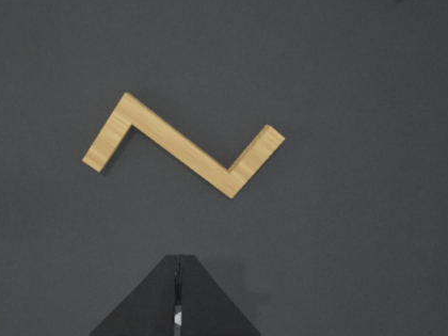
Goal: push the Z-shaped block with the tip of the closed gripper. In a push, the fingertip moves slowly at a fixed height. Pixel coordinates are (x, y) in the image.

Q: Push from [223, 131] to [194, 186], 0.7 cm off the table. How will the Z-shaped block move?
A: It slides, and turns clockwise by about 25° (seen from above).
